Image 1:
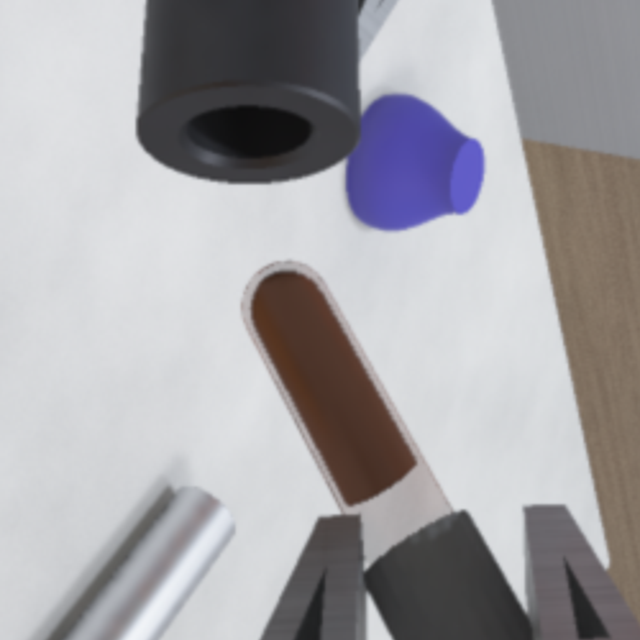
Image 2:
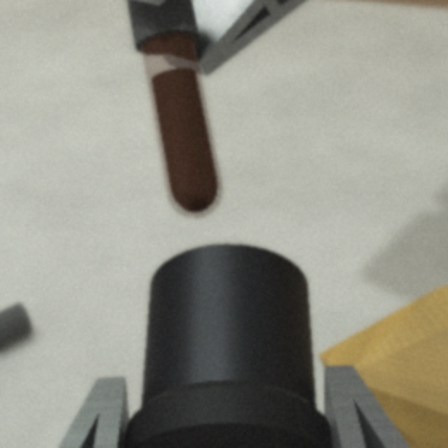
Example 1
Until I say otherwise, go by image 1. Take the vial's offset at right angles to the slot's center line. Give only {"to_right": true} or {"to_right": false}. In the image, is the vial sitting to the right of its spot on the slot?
{"to_right": true}
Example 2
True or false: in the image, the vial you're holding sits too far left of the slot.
False
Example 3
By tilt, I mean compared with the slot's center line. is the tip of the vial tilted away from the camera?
yes
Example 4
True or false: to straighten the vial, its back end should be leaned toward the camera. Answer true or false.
false
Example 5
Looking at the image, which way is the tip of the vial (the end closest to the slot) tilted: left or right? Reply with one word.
left
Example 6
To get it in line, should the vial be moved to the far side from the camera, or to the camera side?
To the camera side, 3.9 mm.
